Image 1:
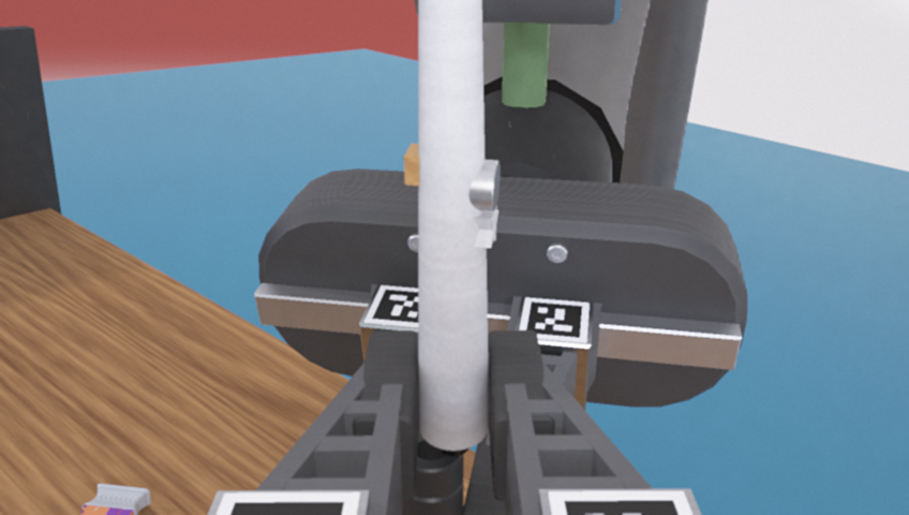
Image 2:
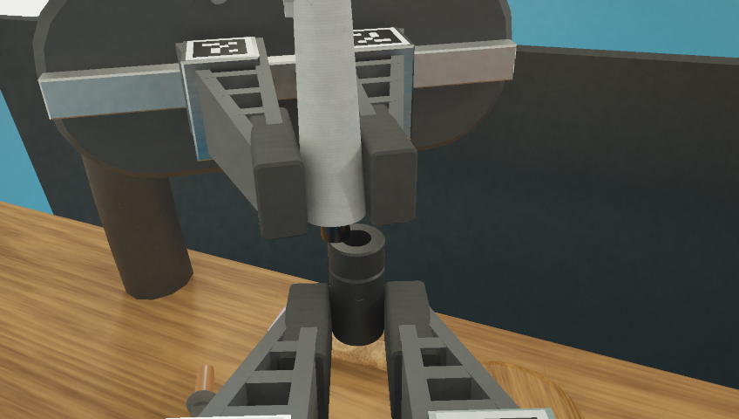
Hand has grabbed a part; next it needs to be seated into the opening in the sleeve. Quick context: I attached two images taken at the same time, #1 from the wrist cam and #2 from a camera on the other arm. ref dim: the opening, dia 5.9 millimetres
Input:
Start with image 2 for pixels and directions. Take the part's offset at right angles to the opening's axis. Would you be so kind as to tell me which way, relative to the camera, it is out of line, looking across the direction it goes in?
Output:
Toward the camera
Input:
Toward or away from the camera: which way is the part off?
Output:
Toward the camera
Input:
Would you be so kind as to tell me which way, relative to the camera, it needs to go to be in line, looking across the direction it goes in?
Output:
Away from the camera
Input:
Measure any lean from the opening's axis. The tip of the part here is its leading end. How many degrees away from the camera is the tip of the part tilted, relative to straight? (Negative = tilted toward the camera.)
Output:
-8°
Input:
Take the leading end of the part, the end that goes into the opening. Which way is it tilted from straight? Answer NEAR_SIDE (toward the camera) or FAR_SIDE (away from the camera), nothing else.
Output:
NEAR_SIDE
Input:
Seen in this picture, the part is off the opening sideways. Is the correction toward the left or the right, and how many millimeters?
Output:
Toward the right, 3.9 mm
